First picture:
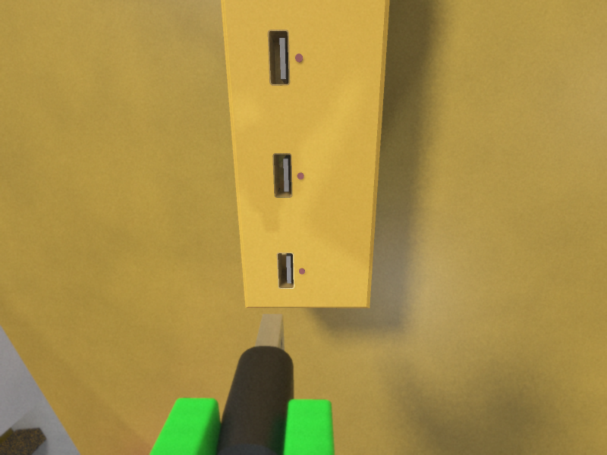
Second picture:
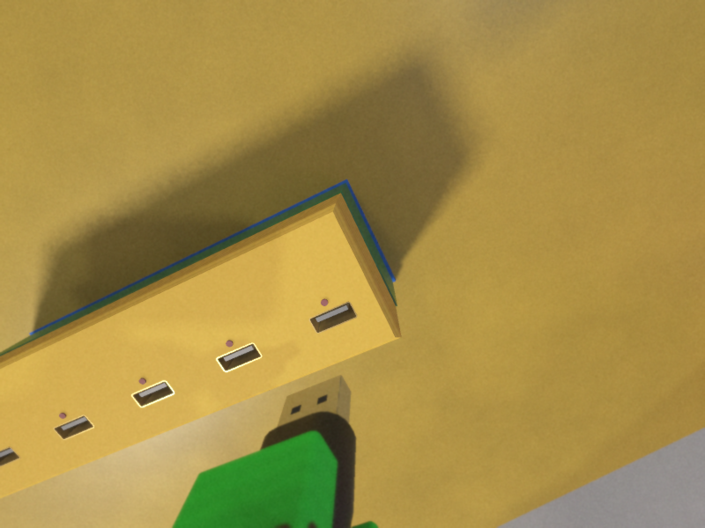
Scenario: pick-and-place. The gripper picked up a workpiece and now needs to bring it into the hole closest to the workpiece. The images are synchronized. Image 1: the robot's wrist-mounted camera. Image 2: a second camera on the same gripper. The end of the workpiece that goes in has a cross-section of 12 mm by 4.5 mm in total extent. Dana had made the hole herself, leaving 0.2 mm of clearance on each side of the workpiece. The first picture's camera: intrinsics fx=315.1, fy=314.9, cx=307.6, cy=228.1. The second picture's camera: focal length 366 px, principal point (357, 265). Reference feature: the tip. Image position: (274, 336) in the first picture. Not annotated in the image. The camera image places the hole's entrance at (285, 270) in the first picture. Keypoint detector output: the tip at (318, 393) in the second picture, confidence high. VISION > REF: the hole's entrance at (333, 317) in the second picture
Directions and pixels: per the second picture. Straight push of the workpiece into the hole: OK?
Yes. It's lined up and straight, so guide it straight in.

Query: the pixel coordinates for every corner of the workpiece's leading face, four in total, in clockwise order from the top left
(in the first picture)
(262, 313), (283, 313), (284, 358), (265, 358)

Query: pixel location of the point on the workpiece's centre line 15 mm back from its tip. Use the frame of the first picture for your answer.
(264, 390)

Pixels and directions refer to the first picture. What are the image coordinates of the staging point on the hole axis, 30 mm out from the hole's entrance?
(275, 328)

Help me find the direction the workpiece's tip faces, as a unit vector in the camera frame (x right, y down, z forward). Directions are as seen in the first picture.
[0.01, -0.32, 0.95]

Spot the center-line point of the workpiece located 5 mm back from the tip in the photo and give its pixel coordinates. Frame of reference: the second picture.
(315, 411)

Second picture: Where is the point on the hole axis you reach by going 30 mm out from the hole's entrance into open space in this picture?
(320, 385)

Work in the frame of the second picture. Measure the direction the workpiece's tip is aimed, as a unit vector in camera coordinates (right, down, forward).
[0.02, -0.31, 0.95]

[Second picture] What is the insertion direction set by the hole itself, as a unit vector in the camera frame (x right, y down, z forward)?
[0.02, -0.31, 0.95]

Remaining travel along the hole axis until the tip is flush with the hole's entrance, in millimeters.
33 mm

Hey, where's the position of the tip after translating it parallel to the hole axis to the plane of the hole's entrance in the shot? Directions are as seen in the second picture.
(333, 317)

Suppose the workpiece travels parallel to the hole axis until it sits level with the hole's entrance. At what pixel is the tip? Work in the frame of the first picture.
(285, 271)
